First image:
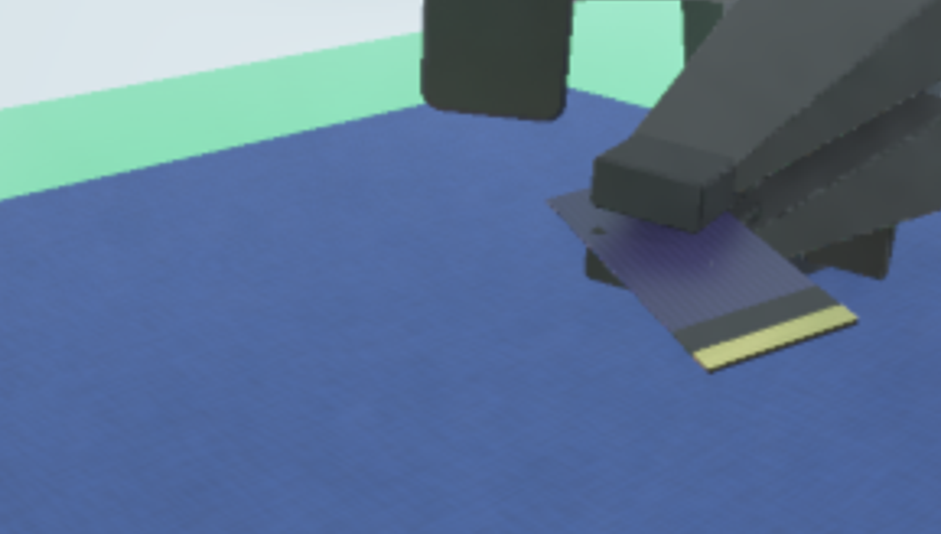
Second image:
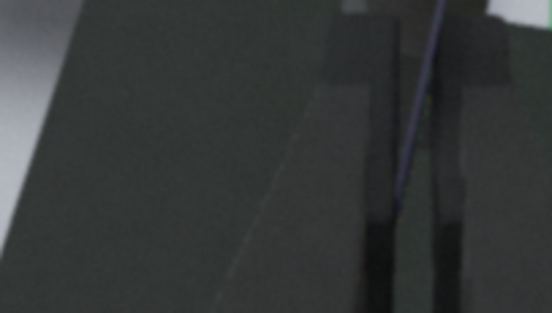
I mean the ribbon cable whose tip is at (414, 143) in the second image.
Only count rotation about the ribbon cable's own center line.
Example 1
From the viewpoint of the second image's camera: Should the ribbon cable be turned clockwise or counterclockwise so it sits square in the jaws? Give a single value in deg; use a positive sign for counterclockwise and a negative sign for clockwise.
13
